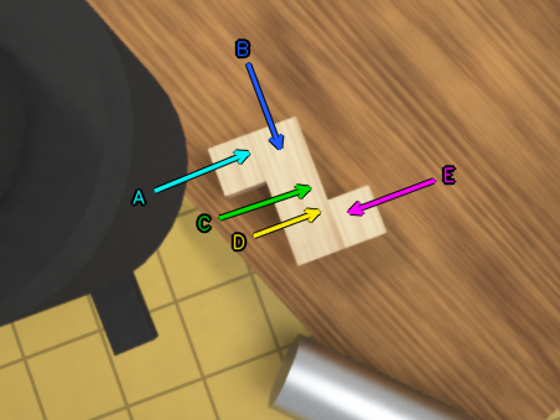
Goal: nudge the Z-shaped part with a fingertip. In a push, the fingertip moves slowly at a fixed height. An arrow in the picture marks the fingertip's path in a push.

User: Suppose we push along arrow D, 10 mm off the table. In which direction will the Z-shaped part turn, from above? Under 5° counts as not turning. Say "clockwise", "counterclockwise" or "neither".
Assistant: counterclockwise
